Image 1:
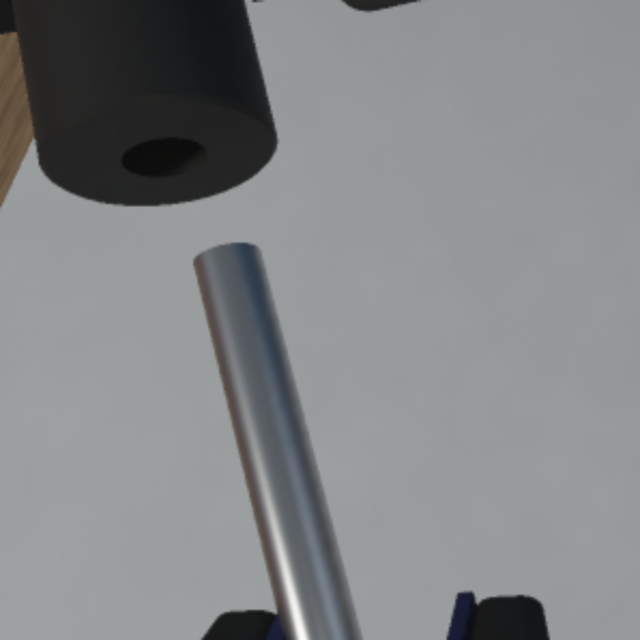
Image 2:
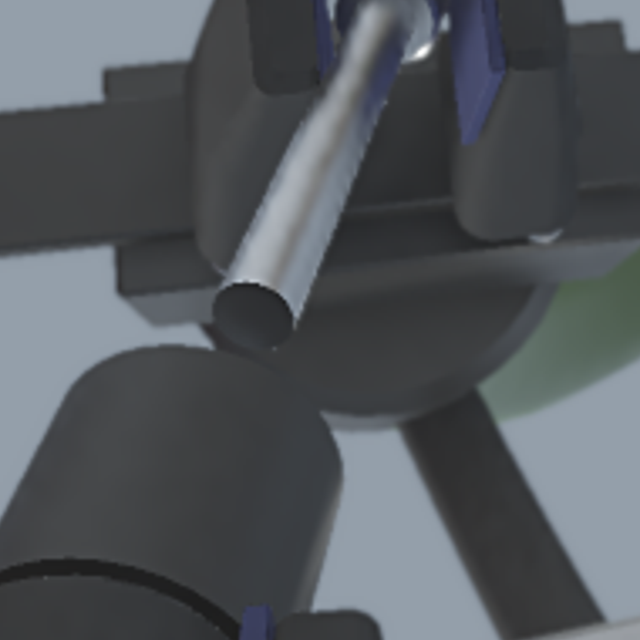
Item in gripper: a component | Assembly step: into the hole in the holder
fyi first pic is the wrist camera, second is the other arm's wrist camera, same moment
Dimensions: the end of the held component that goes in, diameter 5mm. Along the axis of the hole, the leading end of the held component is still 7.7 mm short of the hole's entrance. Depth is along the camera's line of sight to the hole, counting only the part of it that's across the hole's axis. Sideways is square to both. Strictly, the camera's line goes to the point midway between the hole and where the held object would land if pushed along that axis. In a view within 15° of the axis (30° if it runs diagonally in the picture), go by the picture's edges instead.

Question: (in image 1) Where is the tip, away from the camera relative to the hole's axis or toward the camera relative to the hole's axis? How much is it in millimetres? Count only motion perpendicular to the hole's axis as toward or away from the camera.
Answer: away, 3.0 mm

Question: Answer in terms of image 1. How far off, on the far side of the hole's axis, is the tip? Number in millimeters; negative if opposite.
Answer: 3.0

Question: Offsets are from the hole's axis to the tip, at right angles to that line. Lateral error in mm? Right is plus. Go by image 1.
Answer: 2.8 mm

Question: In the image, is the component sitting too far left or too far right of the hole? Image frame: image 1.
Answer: Right
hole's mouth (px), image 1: x=165, y=158
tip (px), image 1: x=227, y=257
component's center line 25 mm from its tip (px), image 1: x=305, y=567
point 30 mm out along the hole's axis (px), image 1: x=244, y=539
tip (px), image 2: x=253, y=316
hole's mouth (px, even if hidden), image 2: x=200, y=455
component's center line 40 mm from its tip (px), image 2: x=388, y=11
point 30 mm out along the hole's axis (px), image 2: x=313, y=166
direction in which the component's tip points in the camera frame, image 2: [-0.14, 0.48, -0.87]
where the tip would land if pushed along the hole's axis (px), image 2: x=218, y=403
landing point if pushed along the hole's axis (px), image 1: x=208, y=171

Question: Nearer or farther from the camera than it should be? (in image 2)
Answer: nearer
